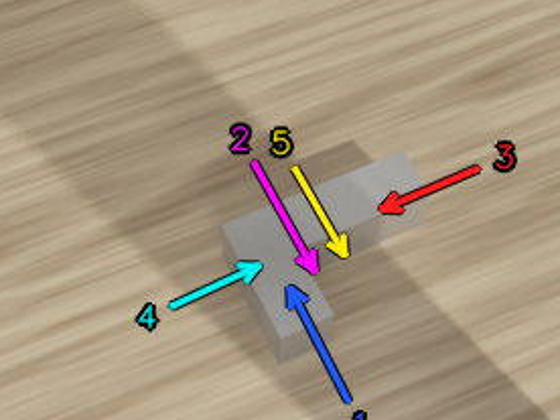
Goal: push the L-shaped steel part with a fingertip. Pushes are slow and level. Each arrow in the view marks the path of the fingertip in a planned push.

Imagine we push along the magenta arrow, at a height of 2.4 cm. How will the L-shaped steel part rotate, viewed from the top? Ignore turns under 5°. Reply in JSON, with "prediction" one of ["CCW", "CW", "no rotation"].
{"prediction": "CCW"}
